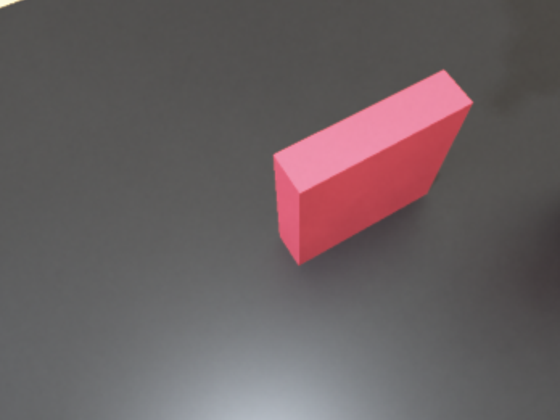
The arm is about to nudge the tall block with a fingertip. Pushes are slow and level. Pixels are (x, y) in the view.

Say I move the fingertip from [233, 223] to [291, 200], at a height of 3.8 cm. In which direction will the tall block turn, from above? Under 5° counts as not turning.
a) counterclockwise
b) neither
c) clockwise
b
